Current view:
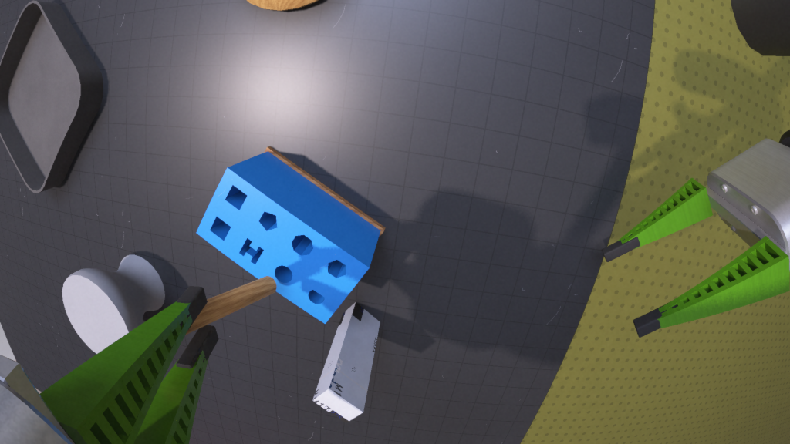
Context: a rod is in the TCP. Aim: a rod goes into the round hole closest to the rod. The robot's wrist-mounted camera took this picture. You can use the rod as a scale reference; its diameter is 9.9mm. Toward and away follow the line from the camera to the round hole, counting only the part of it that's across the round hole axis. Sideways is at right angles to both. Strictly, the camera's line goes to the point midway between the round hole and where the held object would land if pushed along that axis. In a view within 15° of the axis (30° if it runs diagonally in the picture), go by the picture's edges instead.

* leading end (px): x=268, y=285
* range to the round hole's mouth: 21.2 cm
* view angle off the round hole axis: 34 degrees
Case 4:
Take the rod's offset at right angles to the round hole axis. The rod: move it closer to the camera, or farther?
Closer
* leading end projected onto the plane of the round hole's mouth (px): x=276, y=275
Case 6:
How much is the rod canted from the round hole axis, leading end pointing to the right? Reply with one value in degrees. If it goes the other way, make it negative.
+17
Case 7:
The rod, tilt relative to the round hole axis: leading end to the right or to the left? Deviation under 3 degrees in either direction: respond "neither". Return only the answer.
right
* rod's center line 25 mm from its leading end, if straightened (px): x=250, y=309
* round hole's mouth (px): x=283, y=274
